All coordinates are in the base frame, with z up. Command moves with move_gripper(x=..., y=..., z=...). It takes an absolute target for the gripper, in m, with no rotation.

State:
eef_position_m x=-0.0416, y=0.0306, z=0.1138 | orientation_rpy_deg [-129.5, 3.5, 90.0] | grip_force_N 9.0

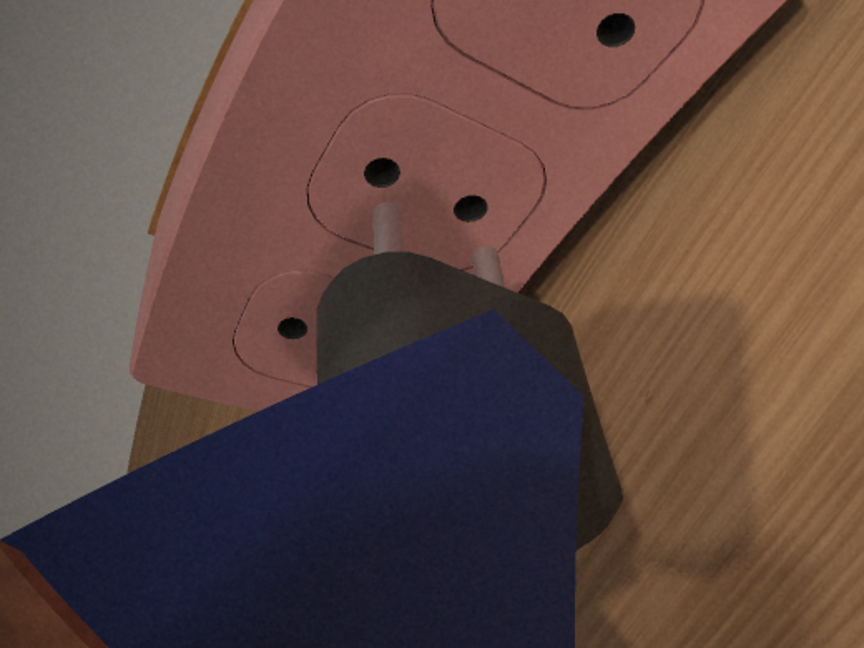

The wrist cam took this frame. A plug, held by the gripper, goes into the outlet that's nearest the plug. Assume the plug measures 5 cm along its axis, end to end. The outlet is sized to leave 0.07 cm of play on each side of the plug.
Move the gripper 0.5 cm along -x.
move_gripper(x=-0.0466, y=0.0306, z=0.1138)
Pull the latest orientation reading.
[-129.5, 3.5, 90.0]
